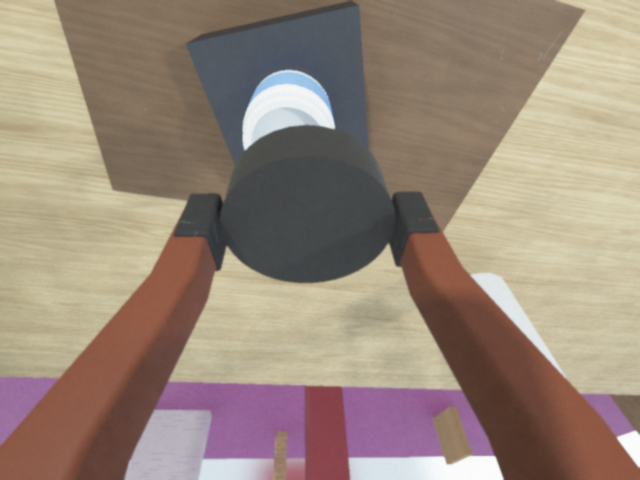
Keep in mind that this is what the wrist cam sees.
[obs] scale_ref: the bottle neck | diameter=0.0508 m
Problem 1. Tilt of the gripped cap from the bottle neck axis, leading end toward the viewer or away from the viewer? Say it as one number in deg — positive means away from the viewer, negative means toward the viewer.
-4

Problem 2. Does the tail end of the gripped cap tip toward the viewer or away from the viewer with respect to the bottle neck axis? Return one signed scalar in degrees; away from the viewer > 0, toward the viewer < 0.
+4

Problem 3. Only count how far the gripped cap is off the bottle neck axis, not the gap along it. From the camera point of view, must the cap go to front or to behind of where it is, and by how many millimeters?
To behind, 13.1 mm

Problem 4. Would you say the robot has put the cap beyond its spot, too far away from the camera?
No
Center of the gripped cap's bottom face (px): (307, 198)
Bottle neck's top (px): (288, 145)
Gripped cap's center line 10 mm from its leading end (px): (308, 216)
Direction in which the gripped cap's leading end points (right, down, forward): [-0.05, -0.72, 0.69]
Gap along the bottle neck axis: 70.4 mm
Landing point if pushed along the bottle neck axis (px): (306, 123)
